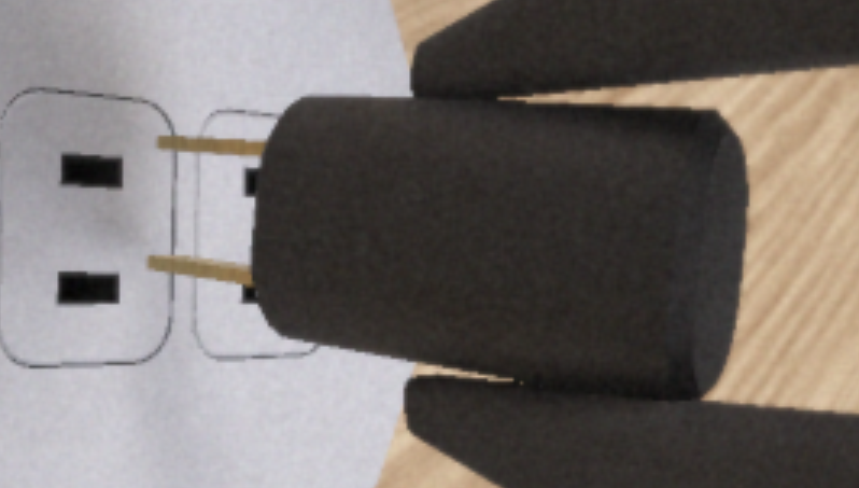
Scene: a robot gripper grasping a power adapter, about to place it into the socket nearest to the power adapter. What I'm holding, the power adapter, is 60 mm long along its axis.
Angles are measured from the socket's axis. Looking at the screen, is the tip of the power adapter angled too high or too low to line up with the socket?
Too high
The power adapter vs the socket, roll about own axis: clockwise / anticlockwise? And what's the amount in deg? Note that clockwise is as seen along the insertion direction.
0°
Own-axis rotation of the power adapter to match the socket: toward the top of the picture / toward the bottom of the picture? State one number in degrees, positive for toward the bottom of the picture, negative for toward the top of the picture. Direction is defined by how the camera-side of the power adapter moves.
0
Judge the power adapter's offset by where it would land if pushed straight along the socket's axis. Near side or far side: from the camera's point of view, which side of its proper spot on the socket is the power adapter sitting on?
Far side
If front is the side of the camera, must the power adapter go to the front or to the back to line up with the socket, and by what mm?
To the front, 6 mm.
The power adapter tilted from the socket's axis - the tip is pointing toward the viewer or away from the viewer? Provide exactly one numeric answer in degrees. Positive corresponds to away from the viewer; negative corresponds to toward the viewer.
-9
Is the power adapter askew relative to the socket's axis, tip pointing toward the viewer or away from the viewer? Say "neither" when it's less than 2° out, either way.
toward
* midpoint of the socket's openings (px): (90, 229)
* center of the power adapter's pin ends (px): (169, 203)
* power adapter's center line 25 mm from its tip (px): (364, 223)
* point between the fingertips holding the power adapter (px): (430, 238)
